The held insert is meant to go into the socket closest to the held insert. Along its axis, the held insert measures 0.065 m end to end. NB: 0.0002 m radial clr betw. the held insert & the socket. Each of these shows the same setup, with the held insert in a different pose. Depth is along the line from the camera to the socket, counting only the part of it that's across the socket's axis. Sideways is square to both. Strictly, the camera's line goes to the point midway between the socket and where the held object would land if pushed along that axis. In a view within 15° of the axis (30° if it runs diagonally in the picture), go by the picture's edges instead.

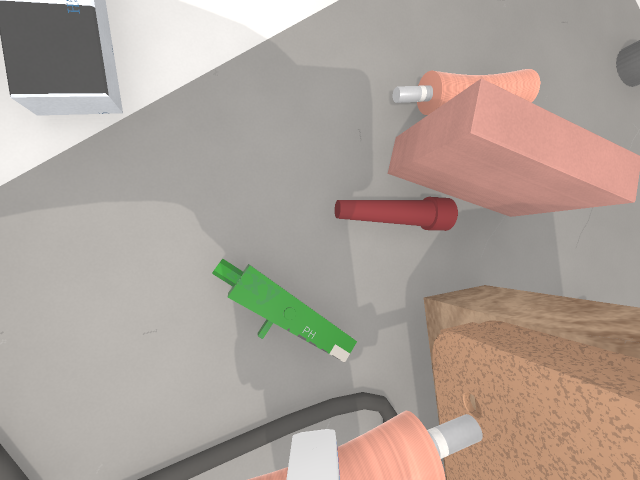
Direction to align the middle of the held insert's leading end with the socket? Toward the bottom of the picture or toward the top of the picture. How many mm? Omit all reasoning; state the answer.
up, 4.3 mm
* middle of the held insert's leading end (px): (473, 427)

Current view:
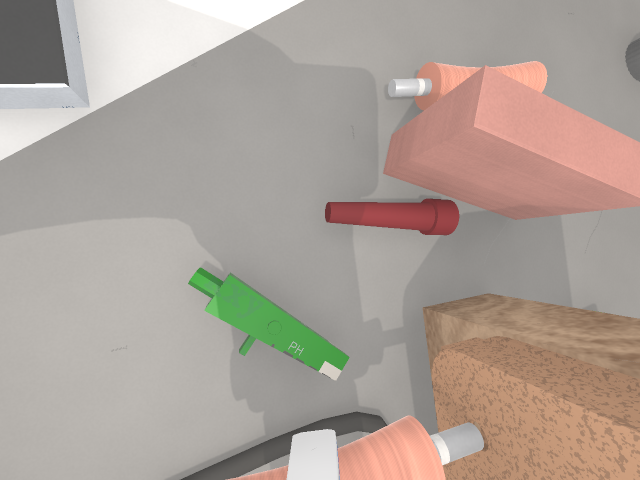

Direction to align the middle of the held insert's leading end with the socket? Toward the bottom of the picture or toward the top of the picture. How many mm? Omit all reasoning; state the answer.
0.0 mm
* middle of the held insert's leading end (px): (474, 435)

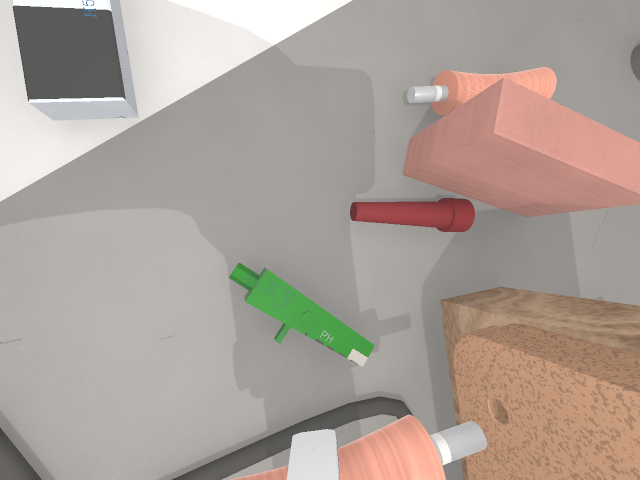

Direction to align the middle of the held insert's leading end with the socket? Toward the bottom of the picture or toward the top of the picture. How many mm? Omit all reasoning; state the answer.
up, 3.0 mm
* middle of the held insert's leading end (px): (477, 434)

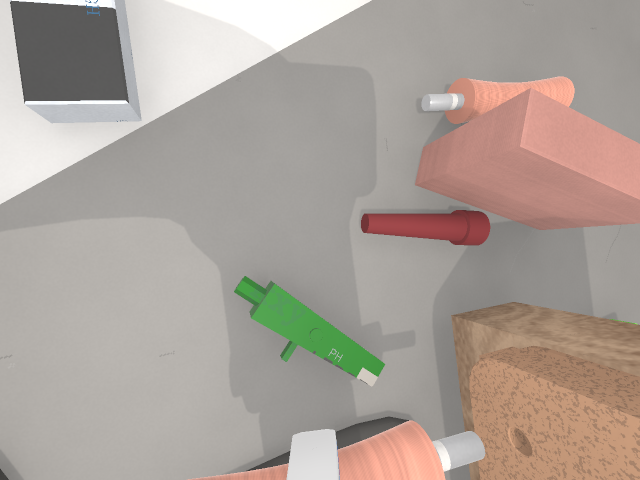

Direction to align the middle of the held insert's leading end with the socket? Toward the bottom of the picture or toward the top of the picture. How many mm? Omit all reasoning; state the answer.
down, 2.4 mm
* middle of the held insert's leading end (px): (476, 444)

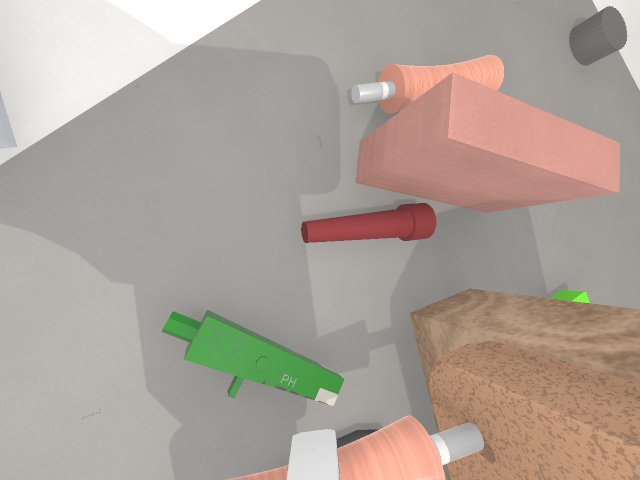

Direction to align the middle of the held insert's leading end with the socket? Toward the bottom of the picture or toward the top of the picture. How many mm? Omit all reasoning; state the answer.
down, 2.6 mm
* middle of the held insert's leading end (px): (474, 435)

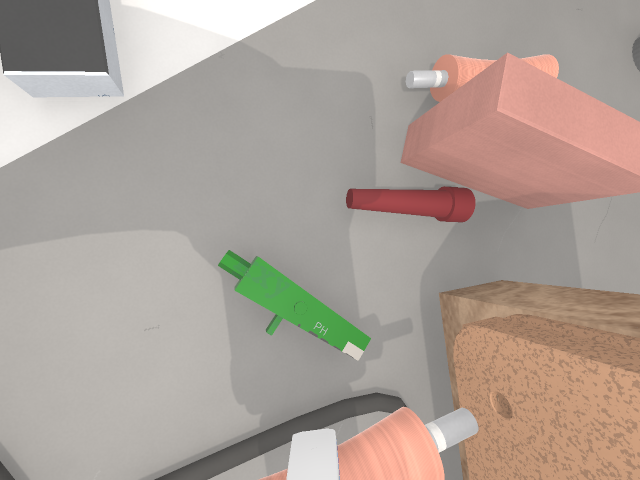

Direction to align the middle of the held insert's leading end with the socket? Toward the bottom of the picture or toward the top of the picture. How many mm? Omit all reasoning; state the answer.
up, 0.7 mm
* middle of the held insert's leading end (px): (469, 420)

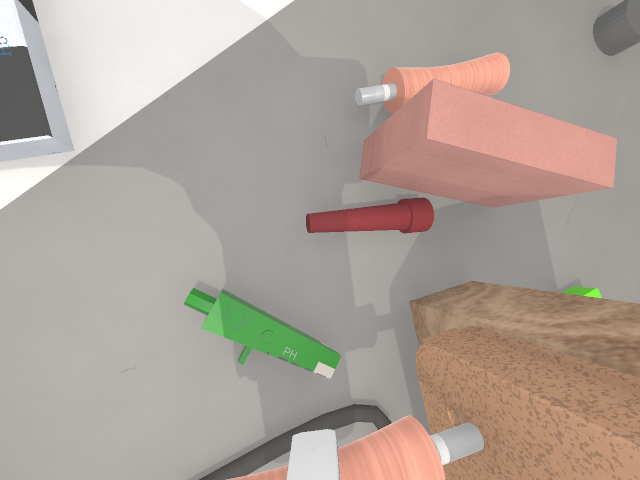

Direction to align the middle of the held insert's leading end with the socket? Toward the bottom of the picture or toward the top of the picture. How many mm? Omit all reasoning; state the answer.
up, 4.7 mm
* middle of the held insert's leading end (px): (474, 435)

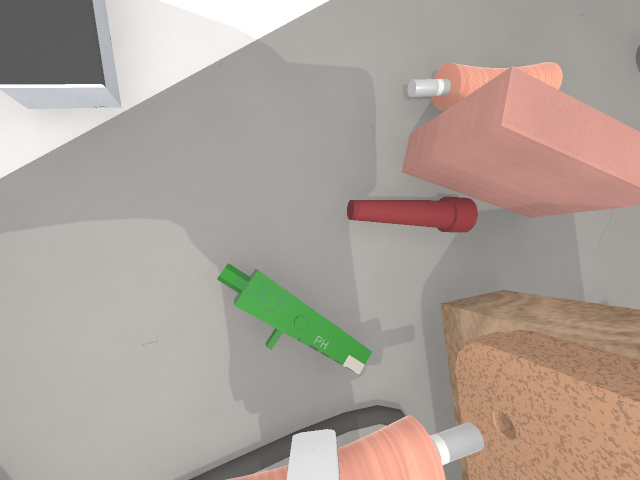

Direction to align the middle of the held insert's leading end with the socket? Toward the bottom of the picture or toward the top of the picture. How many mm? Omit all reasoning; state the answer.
0.0 mm
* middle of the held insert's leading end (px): (474, 435)
